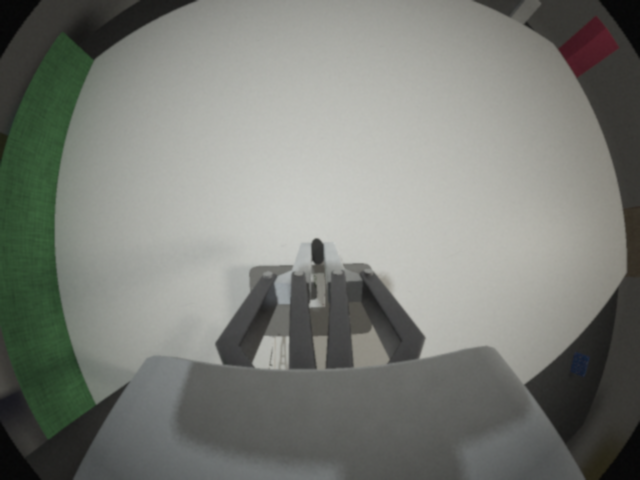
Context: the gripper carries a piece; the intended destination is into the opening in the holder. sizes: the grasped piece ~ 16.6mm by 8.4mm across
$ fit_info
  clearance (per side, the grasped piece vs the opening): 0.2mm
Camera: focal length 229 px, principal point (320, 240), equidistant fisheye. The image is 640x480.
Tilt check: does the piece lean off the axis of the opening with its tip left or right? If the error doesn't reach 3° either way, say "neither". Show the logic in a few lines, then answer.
Tip at (316, 248)
30 mm back along its center line: (317, 252)
If it were straight, that would be at (316, 247)
The difference has a component of 0.8 px right
At about 1.47 px/mm, that's 0.8 / 1.47 = 0.5 mm
Its back end leans asin(0.5 / 30) = 1° that way, so its tip points left
=> neither
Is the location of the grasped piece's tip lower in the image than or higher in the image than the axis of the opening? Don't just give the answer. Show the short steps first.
Tip at (316, 248), opening at (312, 291)
Gap along the axis ≈ 20.0 mm
Pushed straight in, it lands at (316, 248)
Its miss has a component of 42.7 px up in the image
Scale that way ≈ 1.1 px/mm
Offset = 42.7 / 1.1 = 38.8 mm
=> Higher
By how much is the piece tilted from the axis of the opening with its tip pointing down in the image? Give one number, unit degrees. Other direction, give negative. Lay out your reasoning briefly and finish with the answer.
Tip at (316, 248)
30 mm back along its center line: (317, 252)
If it were straight, that would be at (316, 247)
The difference has a component of 4.5 px down in the image
At about 1.47 px/mm, that's 4.5 / 1.47 = 3.1 mm
Its back end leans asin(3.1 / 30) = 6° that way, so its tip points up in the image
=> -6
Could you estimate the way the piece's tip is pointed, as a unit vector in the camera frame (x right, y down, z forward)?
[-0.04, -0.05, 1.00]
